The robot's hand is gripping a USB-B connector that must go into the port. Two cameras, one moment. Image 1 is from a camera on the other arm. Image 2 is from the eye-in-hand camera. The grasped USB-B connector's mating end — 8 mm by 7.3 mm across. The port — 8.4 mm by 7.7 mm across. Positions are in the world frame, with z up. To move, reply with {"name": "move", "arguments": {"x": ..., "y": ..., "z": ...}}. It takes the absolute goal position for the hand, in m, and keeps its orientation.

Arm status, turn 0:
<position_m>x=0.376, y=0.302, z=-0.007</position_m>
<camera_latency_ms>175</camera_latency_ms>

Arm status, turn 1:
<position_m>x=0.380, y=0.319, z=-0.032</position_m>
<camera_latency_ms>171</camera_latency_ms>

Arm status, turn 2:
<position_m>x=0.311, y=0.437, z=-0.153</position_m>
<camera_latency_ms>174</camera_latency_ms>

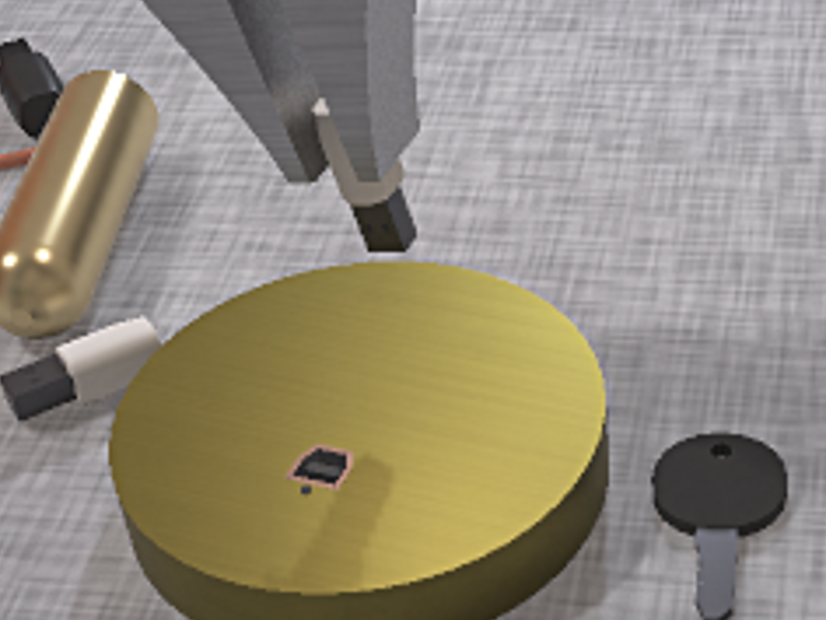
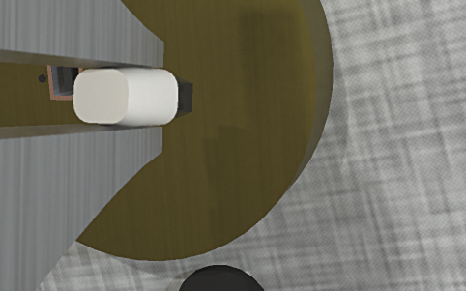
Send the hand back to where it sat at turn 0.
{"name": "move", "arguments": {"x": 0.376, "y": 0.302, "z": -0.007}}
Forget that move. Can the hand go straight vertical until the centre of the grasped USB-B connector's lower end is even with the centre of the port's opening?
{"name": "move", "arguments": {"x": 0.311, "y": 0.437, "z": -0.175}}
